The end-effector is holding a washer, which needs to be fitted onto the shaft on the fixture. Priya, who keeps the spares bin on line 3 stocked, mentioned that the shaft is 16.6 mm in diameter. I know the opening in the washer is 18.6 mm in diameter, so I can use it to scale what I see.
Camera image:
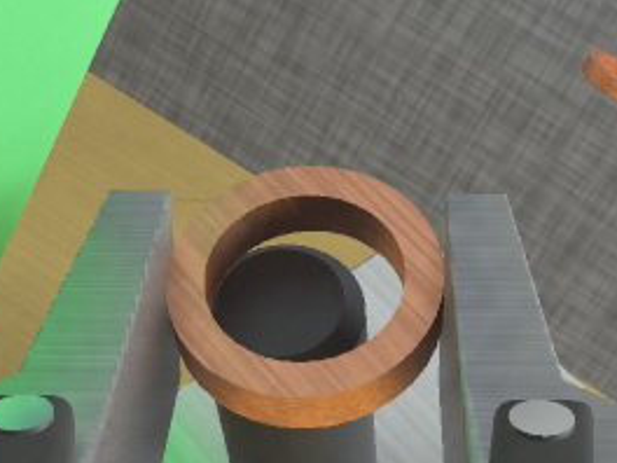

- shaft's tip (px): (279, 301)
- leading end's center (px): (308, 310)
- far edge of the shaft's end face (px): (273, 249)
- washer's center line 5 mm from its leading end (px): (305, 281)
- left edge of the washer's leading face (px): (174, 329)
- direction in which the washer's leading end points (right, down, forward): [0.03, 0.57, 0.82]
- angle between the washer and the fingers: 62°
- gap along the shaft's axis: 2 mm
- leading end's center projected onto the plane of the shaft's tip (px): (310, 320)
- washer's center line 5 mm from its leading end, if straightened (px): (305, 281)
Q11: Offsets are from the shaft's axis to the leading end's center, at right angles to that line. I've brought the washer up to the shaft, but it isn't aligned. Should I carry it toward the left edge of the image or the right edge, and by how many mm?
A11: The left edge, 3 mm
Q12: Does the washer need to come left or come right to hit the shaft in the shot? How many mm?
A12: Left, 3 mm
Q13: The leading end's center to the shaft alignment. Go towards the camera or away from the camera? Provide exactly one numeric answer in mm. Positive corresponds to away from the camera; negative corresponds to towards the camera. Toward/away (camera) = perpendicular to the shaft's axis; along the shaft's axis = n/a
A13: +3
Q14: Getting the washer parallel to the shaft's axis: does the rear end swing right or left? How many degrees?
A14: 0°
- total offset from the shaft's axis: 4 mm
